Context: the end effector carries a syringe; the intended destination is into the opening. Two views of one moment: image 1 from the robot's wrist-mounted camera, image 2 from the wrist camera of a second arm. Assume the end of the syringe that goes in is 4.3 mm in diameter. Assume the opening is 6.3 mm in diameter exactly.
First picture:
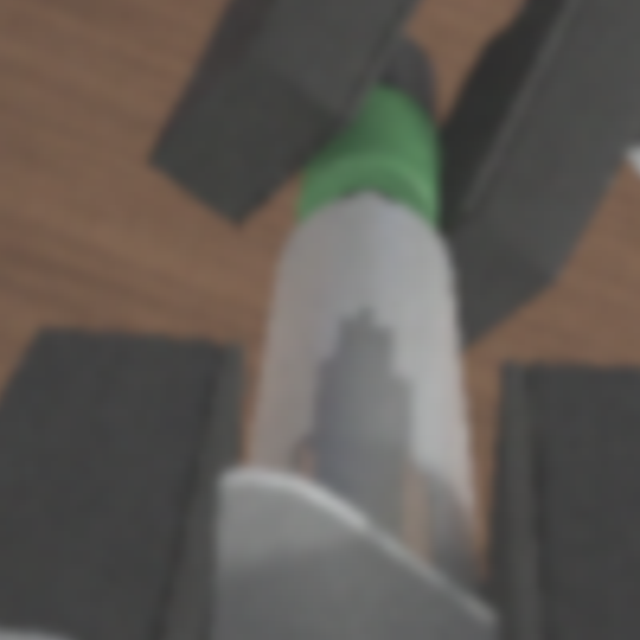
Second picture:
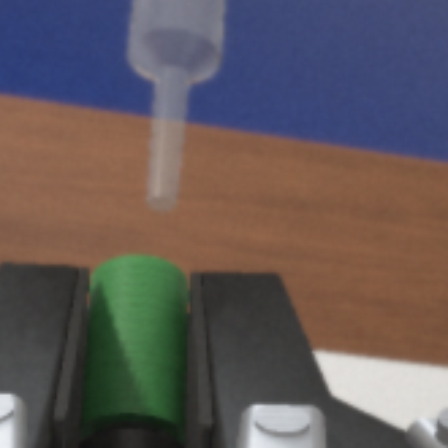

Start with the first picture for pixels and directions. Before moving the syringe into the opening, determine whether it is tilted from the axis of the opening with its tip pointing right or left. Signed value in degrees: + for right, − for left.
-0.8

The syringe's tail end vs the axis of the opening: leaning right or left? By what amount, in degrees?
Right, 0.8°

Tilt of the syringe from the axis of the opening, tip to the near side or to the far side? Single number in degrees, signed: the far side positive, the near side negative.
+6.6

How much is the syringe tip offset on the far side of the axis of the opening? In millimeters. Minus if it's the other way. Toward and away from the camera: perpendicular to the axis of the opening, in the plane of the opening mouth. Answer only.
-3.9
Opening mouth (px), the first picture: (366, 223)
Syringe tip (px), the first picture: (366, 213)
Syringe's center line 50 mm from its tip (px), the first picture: (361, 395)
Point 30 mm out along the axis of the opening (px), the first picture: (353, 363)
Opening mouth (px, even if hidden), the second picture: (139, 279)
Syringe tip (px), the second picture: (161, 204)
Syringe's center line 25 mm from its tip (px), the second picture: (175, 39)
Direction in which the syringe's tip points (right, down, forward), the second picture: [-0.11, 0.82, -0.56]
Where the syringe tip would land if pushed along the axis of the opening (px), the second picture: (159, 265)
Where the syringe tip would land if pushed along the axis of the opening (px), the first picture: (369, 178)
